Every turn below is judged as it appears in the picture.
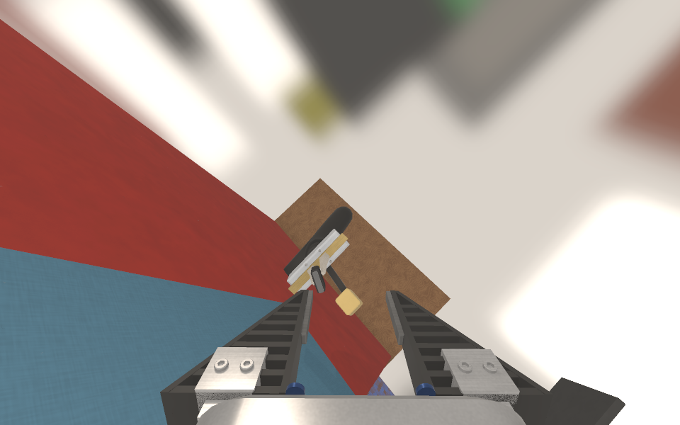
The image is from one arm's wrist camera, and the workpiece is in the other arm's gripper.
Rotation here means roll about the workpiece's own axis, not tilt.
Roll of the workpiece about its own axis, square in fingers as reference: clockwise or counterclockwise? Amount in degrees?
27° clockwise
